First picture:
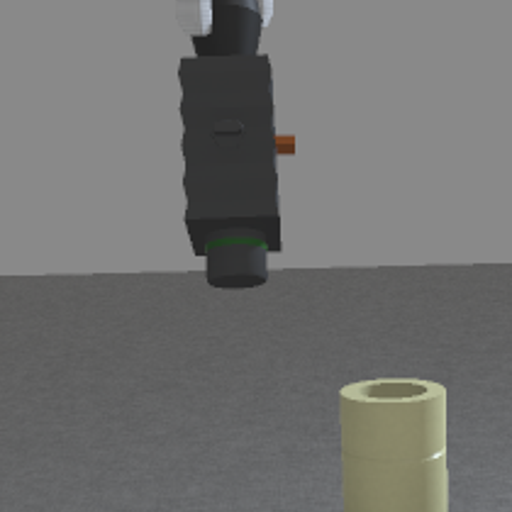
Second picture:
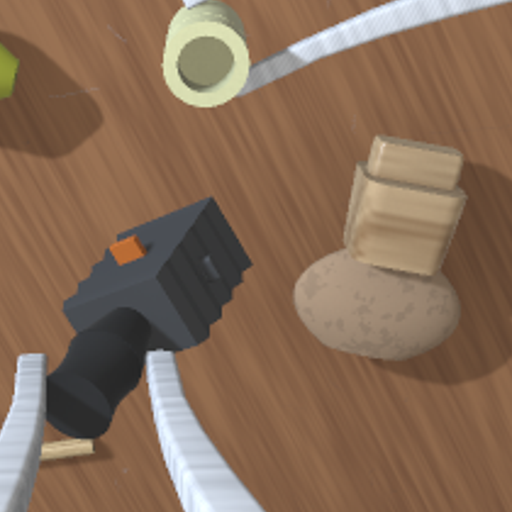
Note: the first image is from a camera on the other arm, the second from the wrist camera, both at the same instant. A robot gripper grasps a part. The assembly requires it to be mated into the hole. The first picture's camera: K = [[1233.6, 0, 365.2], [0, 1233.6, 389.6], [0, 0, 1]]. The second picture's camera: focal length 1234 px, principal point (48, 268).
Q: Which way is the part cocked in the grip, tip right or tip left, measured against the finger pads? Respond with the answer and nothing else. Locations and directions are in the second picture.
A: Right
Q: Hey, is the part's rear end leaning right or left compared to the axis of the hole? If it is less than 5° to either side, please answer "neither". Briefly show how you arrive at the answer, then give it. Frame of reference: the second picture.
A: Tip at (197, 229)
50 mm back along its center line: (76, 402)
If it were straight, that would be at (194, 350)
The difference has a component of 117.9 px left
At about 7.57 px/mm, that's 117.9 / 7.57 = 15.6 mm
Its rear end leans asin(15.6 / 50) = 18° that way, so its tip points right
Answer: Left
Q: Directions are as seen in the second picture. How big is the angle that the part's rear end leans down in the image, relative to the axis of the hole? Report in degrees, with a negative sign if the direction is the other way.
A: +12
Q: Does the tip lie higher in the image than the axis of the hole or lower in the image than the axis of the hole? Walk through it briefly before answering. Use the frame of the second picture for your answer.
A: Tip at (197, 229), hole at (205, 64)
Gap along the axis ≈ 14.1 mm
Pushed straight in, it lands at (198, 205)
Its miss has a component of 140.4 px down in the image
Scale that way ≈ 5.62 px/mm
Offset = 140.4 / 5.62 = 25.0 mm
Answer: Lower
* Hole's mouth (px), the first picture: (392, 390)
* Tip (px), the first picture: (237, 281)
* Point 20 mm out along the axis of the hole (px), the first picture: (389, 246)
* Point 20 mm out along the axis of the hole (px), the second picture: (205, 88)
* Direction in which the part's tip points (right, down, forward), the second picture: [0.42, -0.49, 0.76]
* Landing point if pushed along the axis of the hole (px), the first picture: (242, 376)
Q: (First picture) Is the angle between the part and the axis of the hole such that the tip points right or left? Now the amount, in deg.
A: 1° right
